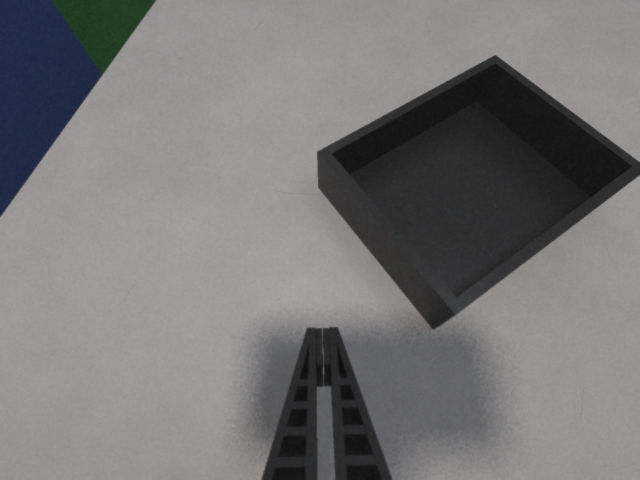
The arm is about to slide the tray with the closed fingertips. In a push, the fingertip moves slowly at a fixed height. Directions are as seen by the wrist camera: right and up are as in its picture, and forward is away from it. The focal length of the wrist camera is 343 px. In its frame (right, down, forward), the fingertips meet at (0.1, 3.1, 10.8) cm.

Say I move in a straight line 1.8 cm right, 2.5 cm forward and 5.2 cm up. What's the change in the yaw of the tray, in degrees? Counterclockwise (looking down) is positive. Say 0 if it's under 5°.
-13
